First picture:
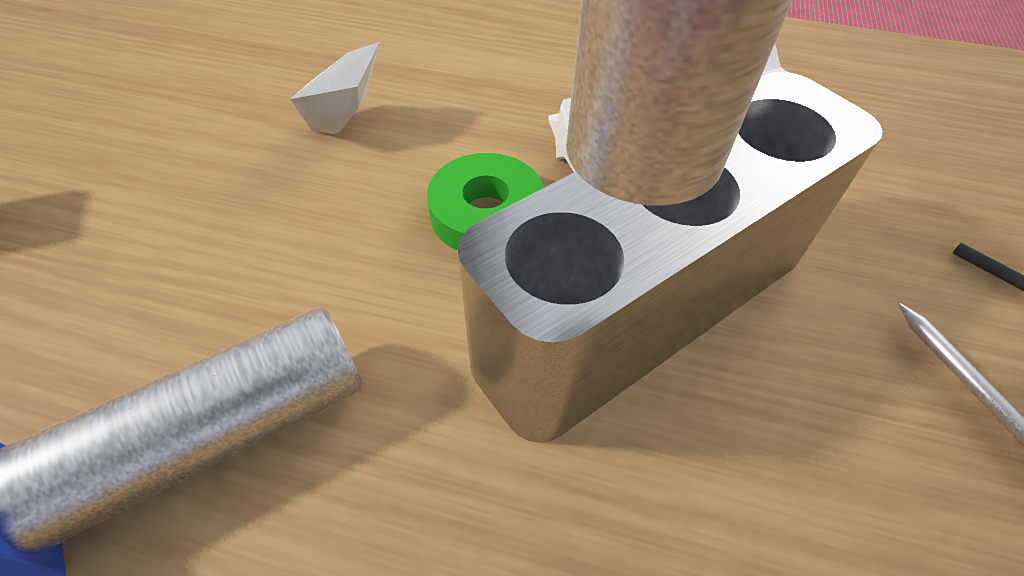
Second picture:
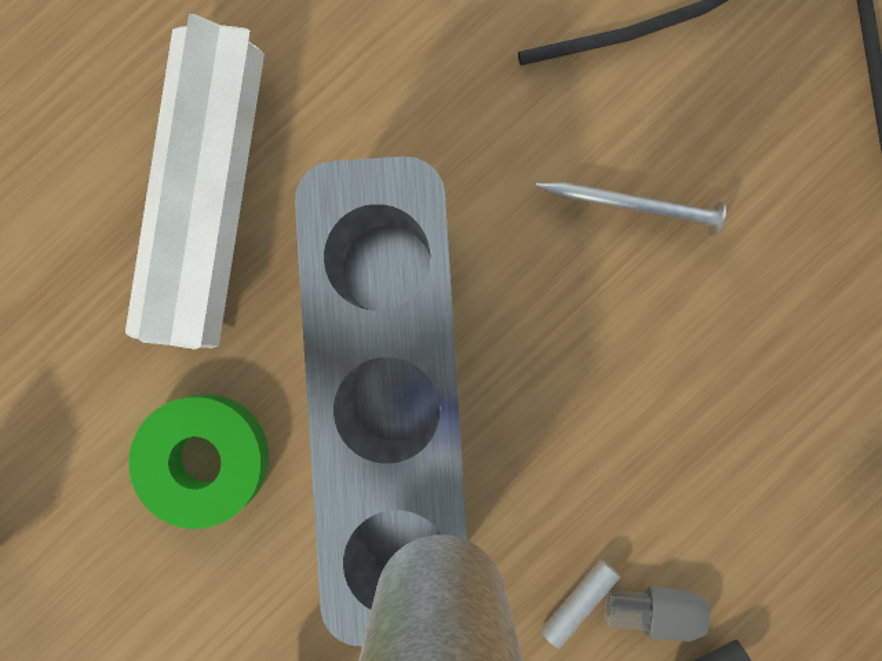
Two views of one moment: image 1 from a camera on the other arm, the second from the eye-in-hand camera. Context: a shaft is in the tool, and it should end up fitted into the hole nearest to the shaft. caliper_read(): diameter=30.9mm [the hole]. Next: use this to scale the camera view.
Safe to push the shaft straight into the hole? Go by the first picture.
No. Shift the shaft 12.9 mm left and 5.2 mm away from the camera. Then push it straight in.
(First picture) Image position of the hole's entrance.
x=564, y=255
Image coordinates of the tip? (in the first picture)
x=642, y=155
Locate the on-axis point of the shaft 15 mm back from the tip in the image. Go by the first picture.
x=659, y=87
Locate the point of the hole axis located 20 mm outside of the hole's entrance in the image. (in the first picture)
x=571, y=200
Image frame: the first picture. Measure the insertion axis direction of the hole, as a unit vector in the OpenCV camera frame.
[-0.01, 0.59, 0.81]
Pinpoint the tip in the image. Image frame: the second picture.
x=440, y=597
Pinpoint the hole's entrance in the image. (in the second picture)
x=396, y=563
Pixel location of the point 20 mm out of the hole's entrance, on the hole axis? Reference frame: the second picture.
x=391, y=588
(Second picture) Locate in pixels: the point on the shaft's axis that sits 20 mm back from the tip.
x=440, y=634
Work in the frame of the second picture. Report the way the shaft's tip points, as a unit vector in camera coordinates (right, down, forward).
[0.00, 0.00, 1.00]
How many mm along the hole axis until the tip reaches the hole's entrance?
40.0 mm
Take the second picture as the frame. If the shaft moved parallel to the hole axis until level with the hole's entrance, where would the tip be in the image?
x=440, y=544
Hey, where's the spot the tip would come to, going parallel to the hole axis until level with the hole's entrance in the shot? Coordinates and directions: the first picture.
x=611, y=280
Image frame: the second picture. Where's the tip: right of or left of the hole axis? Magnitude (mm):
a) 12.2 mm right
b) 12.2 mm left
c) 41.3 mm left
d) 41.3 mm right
a
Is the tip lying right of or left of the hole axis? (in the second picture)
right
